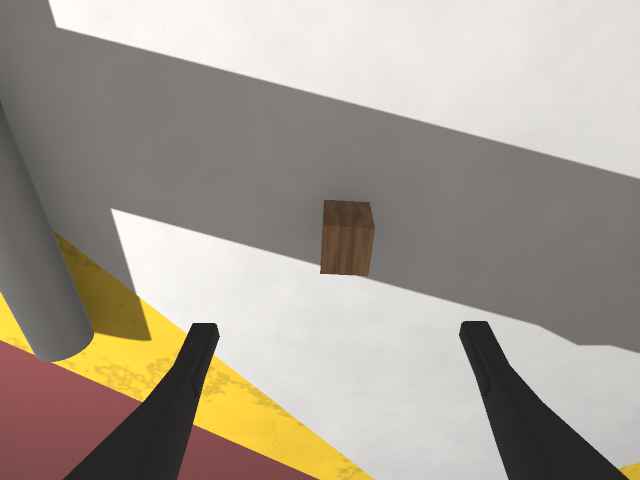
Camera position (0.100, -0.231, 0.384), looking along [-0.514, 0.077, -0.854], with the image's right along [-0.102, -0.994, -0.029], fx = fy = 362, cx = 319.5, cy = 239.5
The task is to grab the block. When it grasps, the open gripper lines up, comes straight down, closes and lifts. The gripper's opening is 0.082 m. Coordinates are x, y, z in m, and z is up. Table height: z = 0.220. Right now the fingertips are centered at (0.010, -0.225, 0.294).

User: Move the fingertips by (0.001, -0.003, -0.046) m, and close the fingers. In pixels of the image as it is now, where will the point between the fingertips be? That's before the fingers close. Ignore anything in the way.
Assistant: (343, 252)

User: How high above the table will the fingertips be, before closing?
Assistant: 0.029 m

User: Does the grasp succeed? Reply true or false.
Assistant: false

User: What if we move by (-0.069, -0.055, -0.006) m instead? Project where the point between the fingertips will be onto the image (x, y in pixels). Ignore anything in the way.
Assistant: (472, 425)

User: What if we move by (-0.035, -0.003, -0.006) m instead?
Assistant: (351, 381)
